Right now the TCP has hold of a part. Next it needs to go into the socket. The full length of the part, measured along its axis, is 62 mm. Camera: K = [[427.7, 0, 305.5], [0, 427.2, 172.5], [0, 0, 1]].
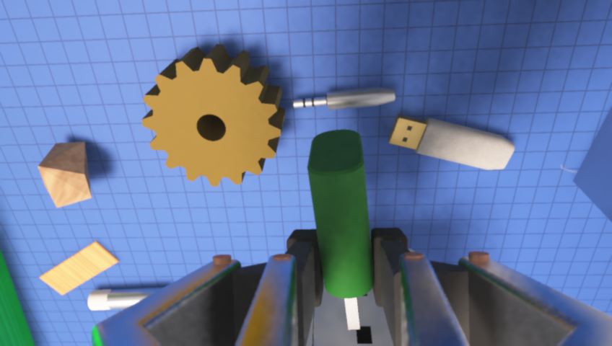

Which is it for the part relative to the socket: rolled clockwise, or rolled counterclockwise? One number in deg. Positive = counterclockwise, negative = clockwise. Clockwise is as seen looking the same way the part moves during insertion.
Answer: -1

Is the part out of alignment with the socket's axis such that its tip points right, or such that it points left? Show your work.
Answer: Tip at [353, 302]
50 mm back along its center line: [339, 183]
If it were straight, that would be at [350, 190]
The difference has a component of 11.7 px left
At about 3.11 px/mm, that's 11.7 / 3.11 = 3.8 mm
Its rear end leans asin(3.8 / 50) = 4° that way, so its tip points right
Final answer: Right

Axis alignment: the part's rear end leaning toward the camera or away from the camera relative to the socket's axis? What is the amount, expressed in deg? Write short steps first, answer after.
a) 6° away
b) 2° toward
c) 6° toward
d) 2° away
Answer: Tip at [353, 302]
50 mm back along its center line: [339, 183]
If it were straight, that would be at [350, 190]
The difference has a component of 8.8 px away from the camera
At about 1.66 px/mm, that's 8.8 / 1.66 = 5.3 mm
Its rear end leans asin(5.3 / 50) = 6° that way, so its tip points toward the camera
Final answer: a

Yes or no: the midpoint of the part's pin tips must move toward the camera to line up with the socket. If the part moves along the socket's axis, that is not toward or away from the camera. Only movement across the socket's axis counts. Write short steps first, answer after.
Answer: Tip at [353, 302], socket at [361, 310]
Gap along the axis ≈ 2.6 mm
Pushed straight in, it lands at [353, 307]
Its miss has a component of 2.8 px away from the camera
Scale that way ≈ 2.07 px/mm
Offset = 2.8 / 2.07 = 1.4 mm
Final answer: Yes

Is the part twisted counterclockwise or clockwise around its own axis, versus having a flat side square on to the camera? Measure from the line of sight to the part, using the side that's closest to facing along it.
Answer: Clockwise
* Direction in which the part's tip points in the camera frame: [0.13, 0.91, 0.40]
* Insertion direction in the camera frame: [0.07, 0.86, 0.50]
